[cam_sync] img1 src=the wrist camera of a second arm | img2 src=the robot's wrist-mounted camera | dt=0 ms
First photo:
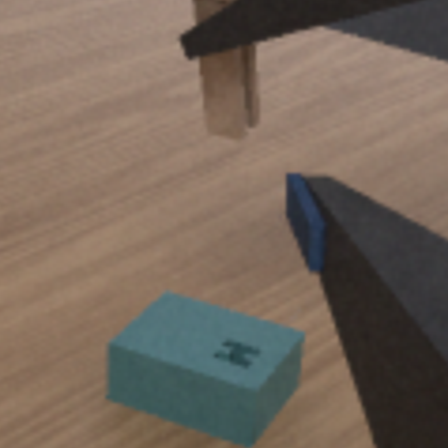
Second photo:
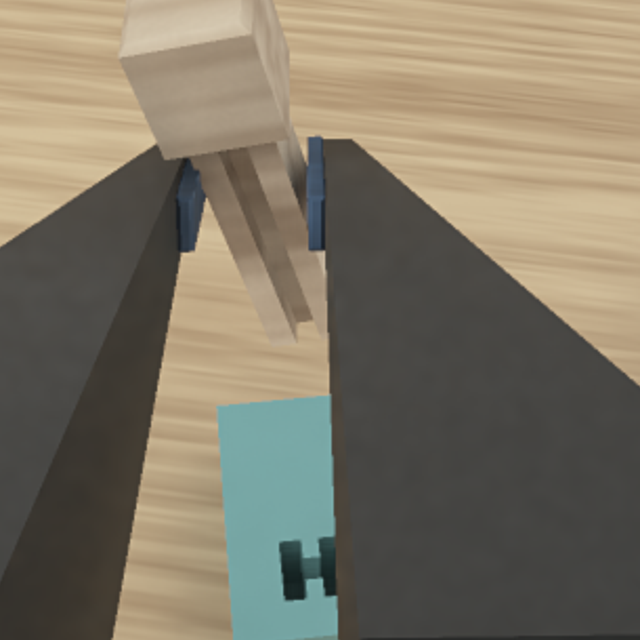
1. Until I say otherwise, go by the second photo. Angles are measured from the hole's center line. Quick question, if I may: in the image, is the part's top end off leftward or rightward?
It is off 13.3° leftward.
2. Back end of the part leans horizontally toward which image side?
Left
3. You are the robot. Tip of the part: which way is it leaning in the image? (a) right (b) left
a
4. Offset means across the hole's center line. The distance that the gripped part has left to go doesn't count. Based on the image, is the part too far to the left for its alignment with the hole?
Yes
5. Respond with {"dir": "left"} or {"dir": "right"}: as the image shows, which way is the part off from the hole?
{"dir": "left"}
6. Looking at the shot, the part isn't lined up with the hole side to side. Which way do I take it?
Right
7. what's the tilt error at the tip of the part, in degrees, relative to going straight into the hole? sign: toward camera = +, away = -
+2.3°
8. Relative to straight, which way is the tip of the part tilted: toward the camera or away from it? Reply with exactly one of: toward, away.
toward
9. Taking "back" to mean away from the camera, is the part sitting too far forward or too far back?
too far back
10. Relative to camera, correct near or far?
Near
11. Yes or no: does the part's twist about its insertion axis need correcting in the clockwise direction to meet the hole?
No
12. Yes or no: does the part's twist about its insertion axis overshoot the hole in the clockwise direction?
Yes
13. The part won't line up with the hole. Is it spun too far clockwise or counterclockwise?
It's spun 5.7° too far clockwise.
